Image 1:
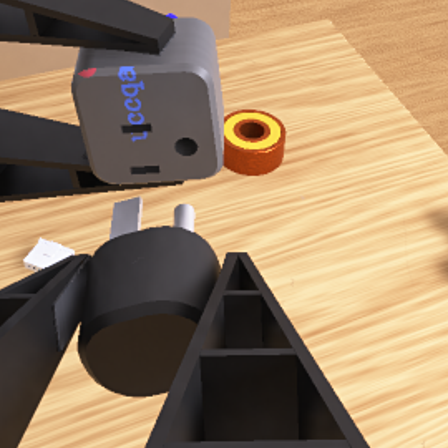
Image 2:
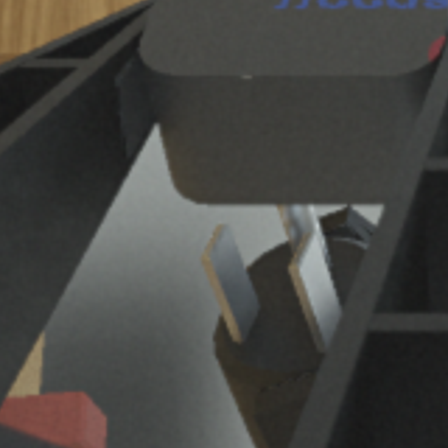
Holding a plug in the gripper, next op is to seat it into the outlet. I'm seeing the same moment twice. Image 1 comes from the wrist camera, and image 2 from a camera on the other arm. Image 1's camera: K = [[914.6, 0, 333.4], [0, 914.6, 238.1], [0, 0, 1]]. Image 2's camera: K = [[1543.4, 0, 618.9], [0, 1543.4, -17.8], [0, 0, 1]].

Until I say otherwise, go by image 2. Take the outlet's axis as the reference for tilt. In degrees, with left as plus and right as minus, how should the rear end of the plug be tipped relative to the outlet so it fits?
+5.6°
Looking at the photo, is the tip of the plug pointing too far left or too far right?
It's pointing too far left.
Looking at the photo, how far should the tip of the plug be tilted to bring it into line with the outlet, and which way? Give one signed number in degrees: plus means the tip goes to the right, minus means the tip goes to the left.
5.6°
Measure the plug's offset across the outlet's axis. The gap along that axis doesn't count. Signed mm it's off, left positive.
4.4 mm
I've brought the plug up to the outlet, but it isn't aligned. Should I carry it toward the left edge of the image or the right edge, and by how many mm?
The right edge, 4.4 mm
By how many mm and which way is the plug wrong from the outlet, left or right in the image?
4.4 mm left
